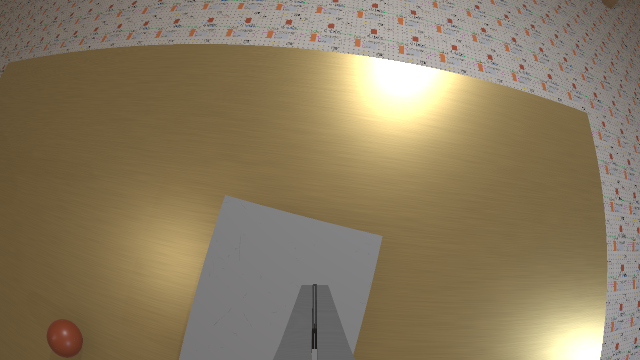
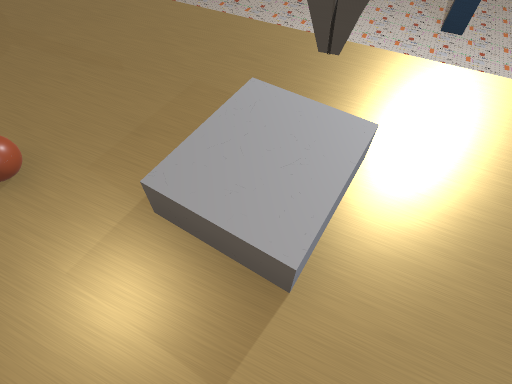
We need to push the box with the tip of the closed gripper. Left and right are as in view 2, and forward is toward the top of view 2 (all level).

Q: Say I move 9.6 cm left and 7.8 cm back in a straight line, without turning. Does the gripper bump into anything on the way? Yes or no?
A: No
